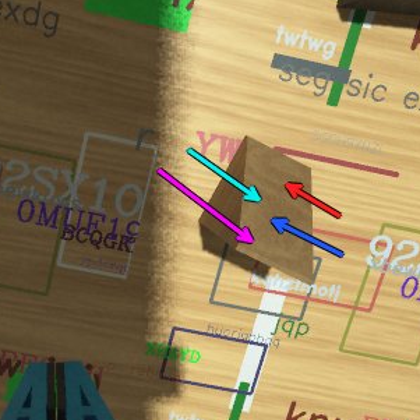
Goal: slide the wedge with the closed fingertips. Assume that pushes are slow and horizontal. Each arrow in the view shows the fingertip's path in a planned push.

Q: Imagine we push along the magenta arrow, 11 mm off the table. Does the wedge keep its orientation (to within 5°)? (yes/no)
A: no
